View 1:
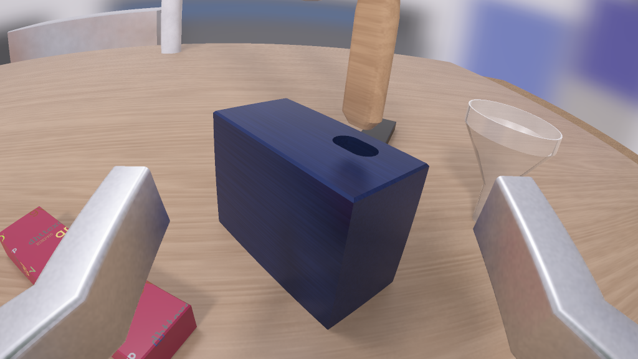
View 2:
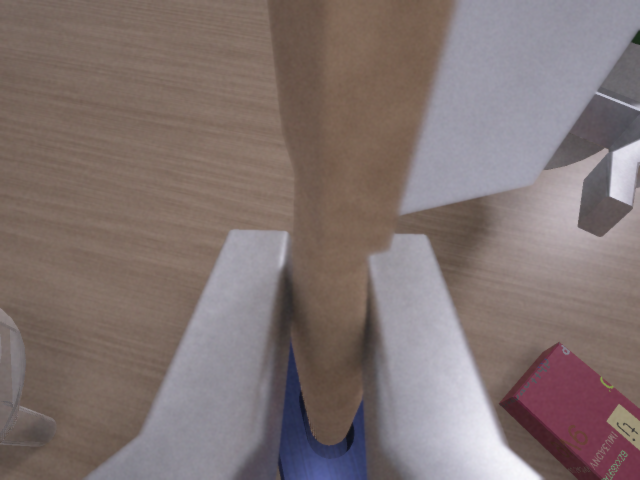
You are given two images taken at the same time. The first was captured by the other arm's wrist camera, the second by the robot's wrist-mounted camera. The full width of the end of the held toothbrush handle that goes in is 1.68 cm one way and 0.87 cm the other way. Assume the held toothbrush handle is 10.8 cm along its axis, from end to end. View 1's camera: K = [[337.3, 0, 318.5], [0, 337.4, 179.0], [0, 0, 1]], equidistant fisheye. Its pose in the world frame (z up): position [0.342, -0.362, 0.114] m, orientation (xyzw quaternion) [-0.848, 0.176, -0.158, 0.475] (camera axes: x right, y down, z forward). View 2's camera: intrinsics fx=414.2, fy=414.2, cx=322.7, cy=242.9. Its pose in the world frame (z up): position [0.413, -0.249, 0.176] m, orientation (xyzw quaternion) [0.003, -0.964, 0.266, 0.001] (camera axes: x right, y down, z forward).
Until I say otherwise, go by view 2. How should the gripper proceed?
It's lined up and straight, so slide it straight in.
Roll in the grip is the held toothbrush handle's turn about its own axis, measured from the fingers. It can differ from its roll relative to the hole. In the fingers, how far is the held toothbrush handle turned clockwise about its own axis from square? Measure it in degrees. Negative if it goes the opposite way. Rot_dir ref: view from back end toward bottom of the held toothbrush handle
-17
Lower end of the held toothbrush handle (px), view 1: (360, 125)
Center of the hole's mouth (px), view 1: (355, 145)
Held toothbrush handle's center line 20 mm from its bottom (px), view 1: (368, 72)
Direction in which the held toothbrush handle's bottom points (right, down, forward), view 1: [-0.10, 0.86, 0.50]
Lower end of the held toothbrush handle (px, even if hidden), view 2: (324, 408)
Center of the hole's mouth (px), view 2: (326, 415)
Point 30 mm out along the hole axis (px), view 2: (327, 390)
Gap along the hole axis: 8.5 mm
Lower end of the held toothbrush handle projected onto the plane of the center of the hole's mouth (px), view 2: (324, 413)
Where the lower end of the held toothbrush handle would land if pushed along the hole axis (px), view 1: (356, 145)
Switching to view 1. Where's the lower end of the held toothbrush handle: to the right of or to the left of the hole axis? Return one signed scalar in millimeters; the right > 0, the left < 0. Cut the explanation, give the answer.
0.5
